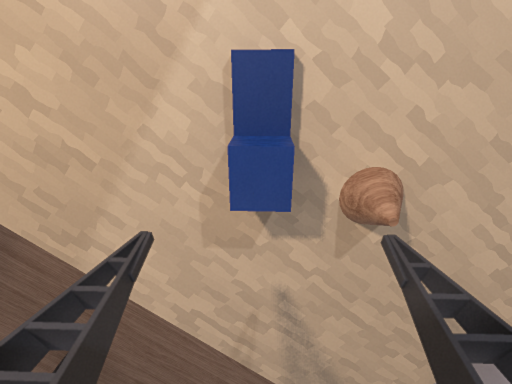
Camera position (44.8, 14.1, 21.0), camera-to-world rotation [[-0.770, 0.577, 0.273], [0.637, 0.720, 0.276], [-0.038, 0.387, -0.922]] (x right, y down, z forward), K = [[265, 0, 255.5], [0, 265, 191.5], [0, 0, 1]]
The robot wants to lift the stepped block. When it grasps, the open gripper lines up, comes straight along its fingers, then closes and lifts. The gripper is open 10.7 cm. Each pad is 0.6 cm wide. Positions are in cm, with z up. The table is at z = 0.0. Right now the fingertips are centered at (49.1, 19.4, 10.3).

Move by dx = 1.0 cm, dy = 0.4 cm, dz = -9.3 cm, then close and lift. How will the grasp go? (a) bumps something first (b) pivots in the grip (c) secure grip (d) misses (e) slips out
c

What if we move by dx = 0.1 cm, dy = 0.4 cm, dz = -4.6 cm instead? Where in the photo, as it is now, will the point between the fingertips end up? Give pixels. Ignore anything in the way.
(268, 202)

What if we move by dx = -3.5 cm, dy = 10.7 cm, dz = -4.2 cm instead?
(403, 280)
